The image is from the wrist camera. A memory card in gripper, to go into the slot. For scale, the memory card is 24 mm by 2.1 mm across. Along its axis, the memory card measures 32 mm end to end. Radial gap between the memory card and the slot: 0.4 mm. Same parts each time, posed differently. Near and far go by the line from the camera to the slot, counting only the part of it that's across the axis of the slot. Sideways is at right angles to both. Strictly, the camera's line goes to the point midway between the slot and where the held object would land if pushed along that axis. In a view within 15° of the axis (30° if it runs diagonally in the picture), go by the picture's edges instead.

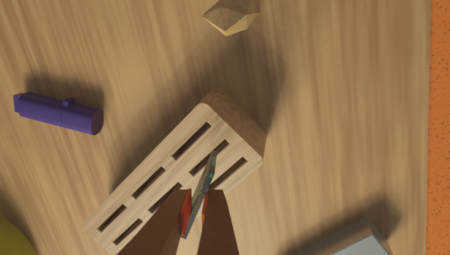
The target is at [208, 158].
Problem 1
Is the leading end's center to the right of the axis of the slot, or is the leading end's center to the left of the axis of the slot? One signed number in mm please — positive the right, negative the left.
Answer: 1.8

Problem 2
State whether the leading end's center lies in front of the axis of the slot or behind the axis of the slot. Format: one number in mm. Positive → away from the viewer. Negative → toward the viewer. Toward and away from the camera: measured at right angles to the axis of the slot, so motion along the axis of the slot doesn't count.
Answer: 1.4

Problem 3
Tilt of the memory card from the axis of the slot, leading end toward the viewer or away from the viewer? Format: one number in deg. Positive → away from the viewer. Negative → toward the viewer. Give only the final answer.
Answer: 15

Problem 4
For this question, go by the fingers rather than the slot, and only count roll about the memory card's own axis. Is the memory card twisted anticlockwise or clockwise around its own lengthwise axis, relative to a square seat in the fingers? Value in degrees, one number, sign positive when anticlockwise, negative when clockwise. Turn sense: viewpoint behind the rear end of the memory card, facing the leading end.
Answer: -23

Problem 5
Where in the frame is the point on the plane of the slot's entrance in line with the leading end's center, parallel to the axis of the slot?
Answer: [210, 162]

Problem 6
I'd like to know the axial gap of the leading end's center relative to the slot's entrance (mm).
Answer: 12.7

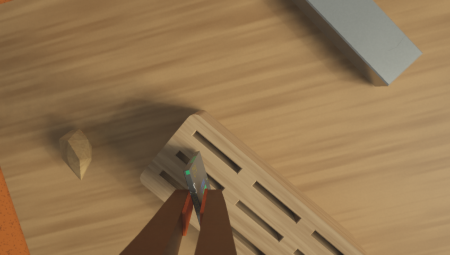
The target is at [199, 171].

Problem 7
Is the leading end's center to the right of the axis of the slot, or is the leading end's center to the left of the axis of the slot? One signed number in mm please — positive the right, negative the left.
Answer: 3.3

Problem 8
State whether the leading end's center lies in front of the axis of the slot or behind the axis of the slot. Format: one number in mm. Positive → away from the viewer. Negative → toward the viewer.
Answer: 1.2

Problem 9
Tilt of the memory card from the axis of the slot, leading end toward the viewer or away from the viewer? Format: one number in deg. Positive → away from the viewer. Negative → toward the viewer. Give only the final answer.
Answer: 1

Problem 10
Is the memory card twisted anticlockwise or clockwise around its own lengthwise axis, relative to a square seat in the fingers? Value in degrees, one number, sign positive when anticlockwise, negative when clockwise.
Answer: 16

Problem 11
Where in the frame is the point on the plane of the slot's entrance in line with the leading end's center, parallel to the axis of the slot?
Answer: [205, 177]

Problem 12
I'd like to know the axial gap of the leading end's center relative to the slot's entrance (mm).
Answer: 1.5

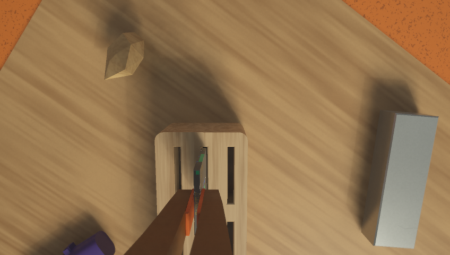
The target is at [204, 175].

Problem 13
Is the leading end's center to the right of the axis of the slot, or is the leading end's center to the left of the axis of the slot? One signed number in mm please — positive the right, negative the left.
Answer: 0.0

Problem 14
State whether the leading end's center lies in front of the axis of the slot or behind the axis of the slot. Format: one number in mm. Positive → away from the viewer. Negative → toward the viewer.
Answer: 0.0

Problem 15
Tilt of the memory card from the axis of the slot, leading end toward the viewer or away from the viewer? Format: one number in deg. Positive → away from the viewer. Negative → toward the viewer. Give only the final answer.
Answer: 0

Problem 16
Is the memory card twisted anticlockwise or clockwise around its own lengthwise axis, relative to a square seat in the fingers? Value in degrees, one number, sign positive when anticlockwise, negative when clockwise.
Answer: 0

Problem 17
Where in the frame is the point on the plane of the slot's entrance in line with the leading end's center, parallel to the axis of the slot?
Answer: [204, 175]

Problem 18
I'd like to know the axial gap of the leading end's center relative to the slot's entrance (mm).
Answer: 0.8

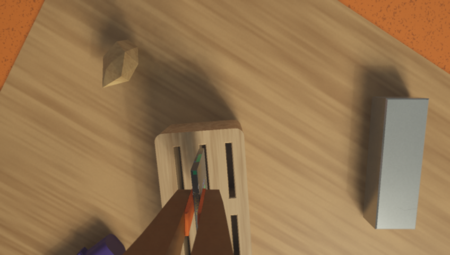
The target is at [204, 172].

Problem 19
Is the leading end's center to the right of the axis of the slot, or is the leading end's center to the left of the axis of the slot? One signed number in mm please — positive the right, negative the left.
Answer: 0.0

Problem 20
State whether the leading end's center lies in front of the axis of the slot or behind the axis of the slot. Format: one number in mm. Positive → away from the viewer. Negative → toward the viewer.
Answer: -0.2

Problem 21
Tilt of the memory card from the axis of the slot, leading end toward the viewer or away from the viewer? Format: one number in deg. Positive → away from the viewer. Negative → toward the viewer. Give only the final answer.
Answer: 0

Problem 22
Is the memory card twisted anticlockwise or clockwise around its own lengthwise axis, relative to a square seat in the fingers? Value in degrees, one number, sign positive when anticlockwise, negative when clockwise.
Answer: 4

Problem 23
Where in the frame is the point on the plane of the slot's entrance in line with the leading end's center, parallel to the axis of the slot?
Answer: [204, 172]

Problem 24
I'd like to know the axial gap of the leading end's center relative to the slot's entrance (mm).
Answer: 5.7

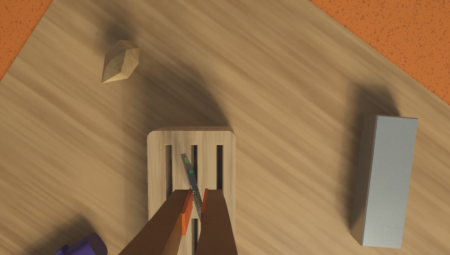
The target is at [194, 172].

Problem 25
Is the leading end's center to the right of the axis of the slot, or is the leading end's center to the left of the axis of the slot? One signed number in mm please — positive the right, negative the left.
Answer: -0.8

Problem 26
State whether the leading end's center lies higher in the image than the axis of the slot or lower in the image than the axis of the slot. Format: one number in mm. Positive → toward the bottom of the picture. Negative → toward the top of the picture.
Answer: 2.0

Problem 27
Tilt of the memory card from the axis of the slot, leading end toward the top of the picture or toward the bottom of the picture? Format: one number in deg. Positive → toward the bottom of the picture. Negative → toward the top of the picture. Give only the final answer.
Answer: 0

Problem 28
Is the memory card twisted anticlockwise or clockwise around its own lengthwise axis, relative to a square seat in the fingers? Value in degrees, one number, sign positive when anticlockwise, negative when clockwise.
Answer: 15

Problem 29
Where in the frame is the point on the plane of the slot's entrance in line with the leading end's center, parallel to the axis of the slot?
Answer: [192, 177]

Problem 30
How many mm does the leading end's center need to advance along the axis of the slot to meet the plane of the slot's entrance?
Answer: Hard to tell from nearly end-on: about 0 to 14 mm. A look from the side would help.

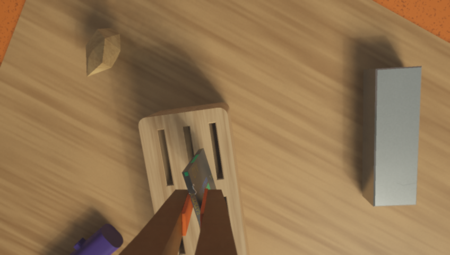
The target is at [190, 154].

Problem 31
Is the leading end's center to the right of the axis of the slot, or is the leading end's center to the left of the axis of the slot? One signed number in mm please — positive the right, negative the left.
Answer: 11.1

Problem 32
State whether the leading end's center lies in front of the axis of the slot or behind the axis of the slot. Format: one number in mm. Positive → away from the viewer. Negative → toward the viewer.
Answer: 3.4

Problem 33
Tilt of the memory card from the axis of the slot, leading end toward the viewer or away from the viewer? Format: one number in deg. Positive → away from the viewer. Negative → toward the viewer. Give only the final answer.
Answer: -1

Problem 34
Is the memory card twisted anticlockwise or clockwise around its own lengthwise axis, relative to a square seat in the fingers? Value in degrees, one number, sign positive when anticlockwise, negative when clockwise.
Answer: 17

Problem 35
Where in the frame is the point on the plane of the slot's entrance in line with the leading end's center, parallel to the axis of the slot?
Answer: [210, 171]

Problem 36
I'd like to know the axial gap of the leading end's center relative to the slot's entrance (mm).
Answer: 5.0

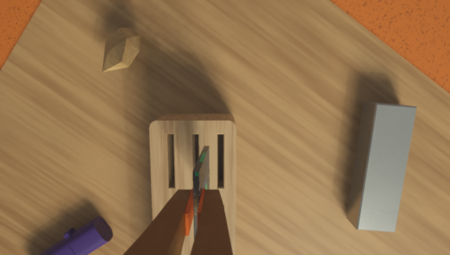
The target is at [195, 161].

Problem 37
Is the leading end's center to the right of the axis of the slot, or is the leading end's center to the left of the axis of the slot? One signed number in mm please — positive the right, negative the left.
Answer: 6.2

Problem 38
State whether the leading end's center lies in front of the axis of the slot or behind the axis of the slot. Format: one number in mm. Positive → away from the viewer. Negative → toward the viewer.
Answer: 0.8

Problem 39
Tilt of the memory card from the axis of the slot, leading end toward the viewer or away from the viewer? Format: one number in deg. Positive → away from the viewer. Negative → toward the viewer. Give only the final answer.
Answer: -3

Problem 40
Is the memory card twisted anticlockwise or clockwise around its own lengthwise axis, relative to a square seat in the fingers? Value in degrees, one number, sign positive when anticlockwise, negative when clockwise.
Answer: 0

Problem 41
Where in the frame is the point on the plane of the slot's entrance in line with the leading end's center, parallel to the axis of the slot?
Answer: [208, 166]

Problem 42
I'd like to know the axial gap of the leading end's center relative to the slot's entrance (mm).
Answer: 10.5

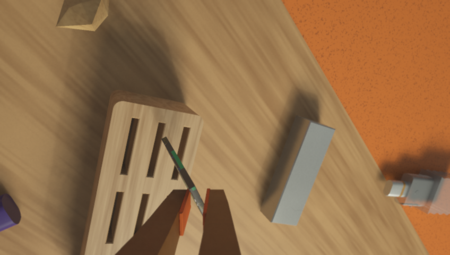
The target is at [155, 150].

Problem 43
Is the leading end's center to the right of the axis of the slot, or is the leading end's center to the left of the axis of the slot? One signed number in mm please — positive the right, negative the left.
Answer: 4.9

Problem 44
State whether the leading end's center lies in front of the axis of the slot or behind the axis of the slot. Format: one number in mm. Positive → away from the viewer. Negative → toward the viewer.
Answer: 2.7

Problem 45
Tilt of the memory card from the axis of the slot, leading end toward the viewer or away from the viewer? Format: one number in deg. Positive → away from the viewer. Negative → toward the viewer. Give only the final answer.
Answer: -13

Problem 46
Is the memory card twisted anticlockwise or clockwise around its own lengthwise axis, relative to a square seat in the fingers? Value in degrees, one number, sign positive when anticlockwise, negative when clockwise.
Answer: 17

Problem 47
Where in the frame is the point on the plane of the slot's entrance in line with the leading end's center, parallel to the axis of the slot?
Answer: [168, 149]

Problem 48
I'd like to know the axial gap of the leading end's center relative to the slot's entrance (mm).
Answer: 12.2
